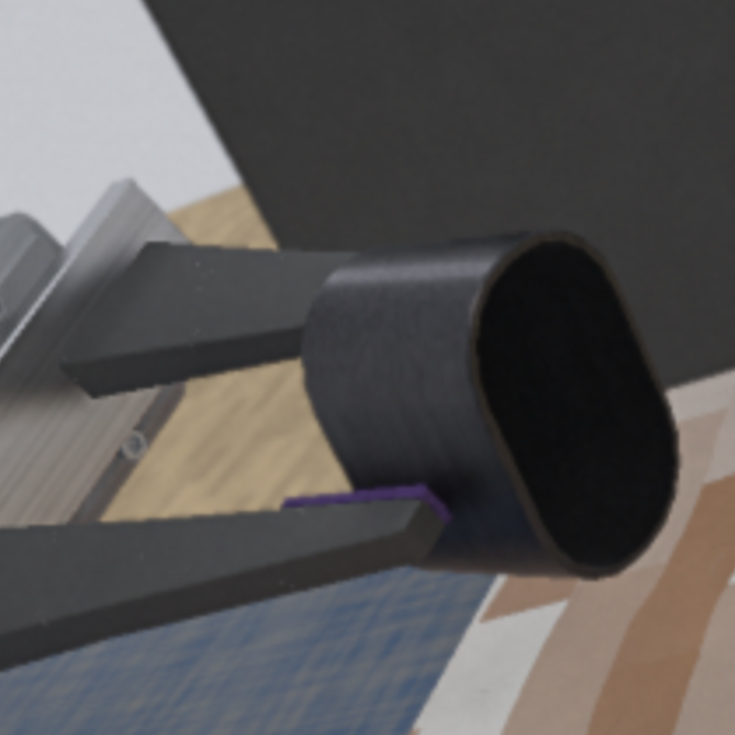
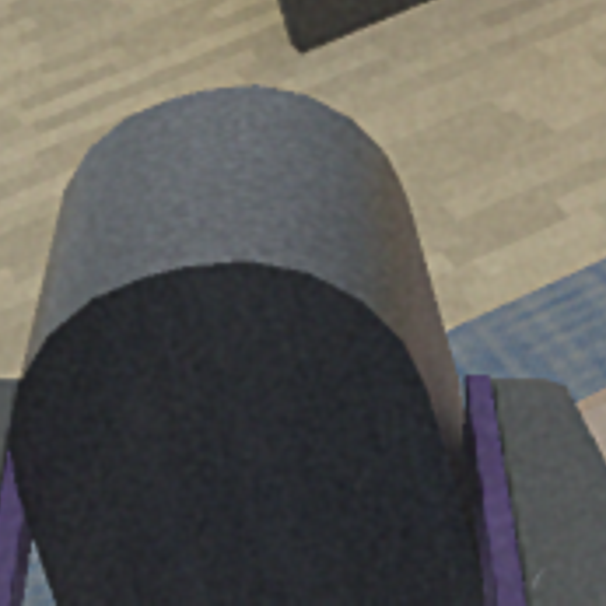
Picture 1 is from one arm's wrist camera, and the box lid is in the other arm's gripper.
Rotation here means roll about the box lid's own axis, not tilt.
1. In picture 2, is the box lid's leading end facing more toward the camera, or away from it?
away

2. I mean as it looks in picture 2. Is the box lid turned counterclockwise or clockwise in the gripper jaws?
counterclockwise

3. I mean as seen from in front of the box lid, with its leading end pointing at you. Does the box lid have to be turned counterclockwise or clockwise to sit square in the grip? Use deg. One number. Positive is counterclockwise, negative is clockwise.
15

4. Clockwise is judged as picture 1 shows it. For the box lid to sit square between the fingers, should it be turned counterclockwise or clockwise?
counterclockwise

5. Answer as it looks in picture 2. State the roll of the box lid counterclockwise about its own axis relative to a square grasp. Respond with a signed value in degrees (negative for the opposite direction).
15
